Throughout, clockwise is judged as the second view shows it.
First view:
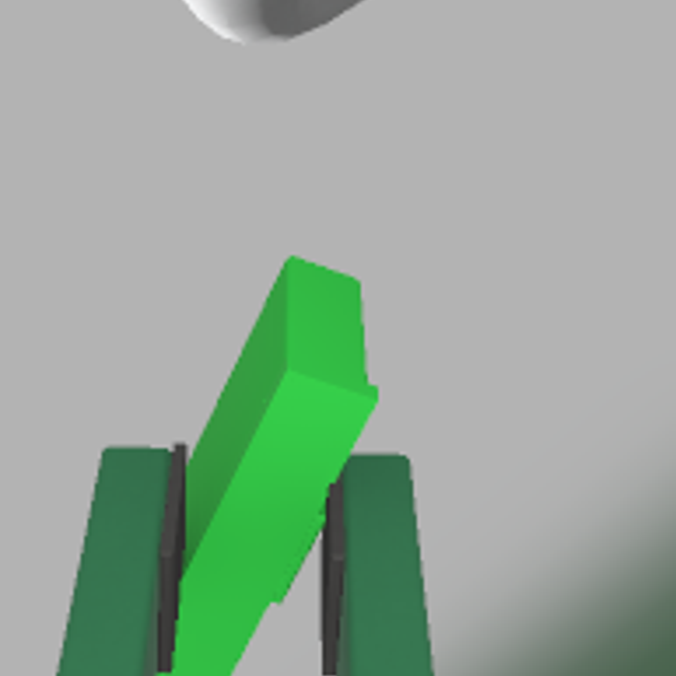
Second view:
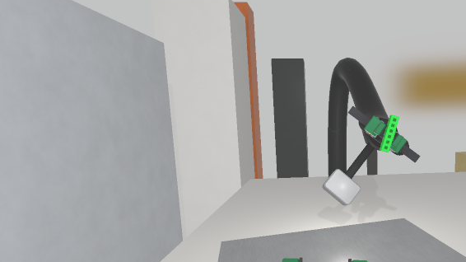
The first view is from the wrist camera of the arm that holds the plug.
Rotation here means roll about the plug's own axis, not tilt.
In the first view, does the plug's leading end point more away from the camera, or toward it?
Away
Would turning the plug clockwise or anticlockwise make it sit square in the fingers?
Clockwise
